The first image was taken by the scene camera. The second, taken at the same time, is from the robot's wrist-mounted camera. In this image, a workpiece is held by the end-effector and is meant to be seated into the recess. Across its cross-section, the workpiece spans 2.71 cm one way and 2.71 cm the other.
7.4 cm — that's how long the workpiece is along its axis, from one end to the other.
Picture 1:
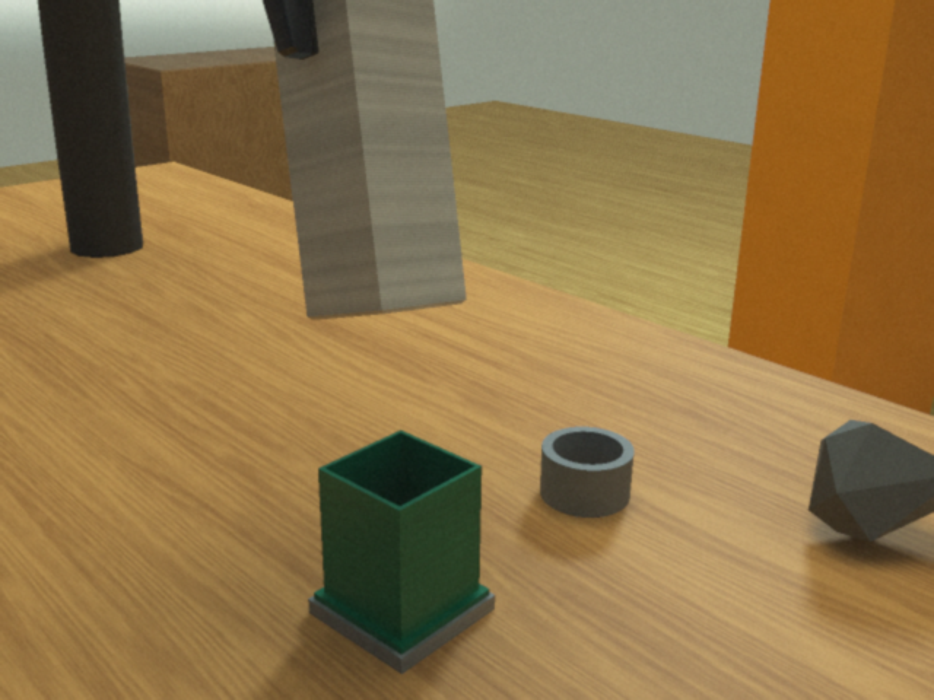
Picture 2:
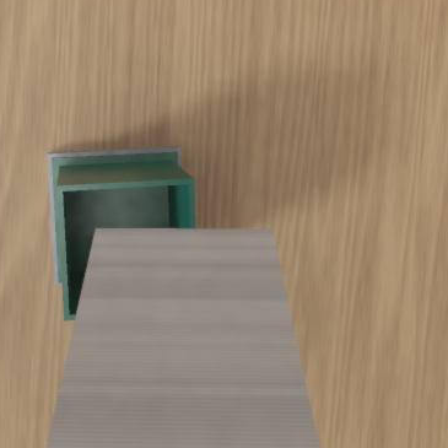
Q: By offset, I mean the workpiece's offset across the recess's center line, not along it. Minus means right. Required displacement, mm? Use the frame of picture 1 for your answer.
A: -3 mm

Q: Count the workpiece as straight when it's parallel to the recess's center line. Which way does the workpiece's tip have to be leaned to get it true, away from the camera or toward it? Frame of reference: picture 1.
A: Away

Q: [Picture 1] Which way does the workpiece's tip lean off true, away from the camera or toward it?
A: Toward

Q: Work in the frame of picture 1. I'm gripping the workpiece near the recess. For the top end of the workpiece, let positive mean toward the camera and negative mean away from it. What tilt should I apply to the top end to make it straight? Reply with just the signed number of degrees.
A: 19

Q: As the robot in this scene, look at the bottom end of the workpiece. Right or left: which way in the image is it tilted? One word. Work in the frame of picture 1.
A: right

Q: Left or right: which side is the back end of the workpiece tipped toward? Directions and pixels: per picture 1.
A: Left

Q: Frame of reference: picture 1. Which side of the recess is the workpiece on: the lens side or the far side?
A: the lens side
